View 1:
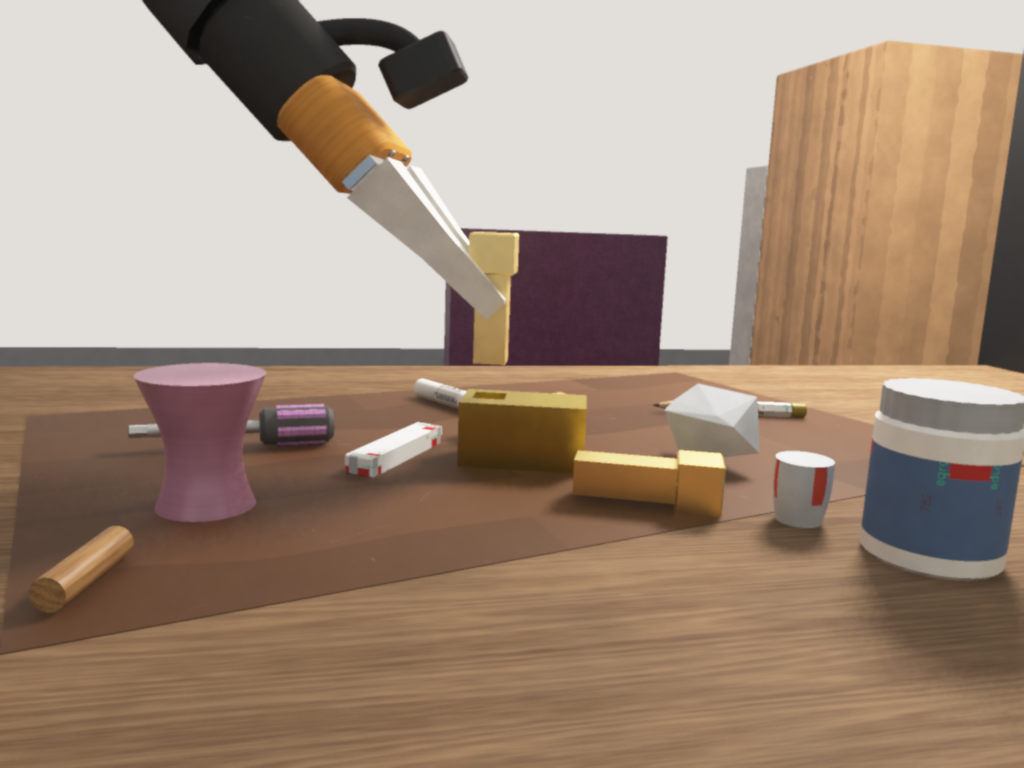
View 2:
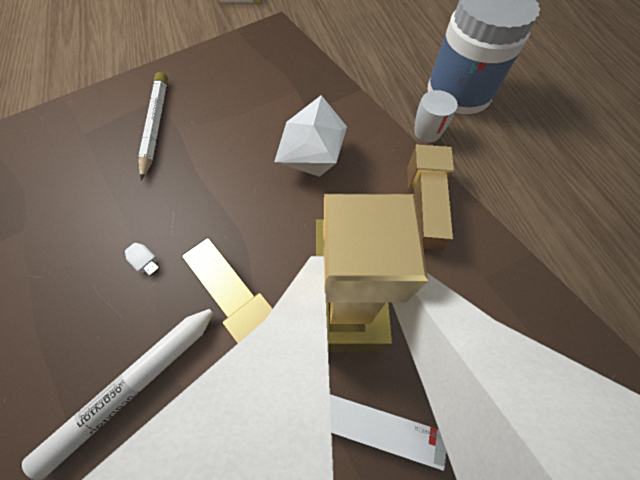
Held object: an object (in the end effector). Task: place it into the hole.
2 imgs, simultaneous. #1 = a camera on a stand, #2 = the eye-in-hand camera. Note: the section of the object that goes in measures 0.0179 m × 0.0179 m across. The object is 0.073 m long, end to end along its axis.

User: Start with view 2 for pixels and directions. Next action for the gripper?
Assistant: It's lined up and straight, so push it straight in.
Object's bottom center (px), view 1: (490, 361)
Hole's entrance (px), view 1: (489, 395)
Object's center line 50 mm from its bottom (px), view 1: (493, 273)
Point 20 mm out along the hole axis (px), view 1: (490, 361)
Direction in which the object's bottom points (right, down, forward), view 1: [-0.04, 0.98, 0.19]
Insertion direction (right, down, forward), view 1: [-0.04, 0.98, 0.19]
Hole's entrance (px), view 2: (346, 313)
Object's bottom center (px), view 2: (349, 304)
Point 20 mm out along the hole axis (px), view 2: (349, 304)
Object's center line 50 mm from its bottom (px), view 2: (362, 264)
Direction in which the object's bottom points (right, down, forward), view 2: [0.00, 0.43, 0.90]
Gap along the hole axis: 20.0 mm
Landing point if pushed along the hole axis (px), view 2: (346, 314)
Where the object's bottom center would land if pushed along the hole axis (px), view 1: (489, 395)
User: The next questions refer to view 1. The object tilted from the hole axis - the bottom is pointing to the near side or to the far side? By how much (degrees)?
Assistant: 0°
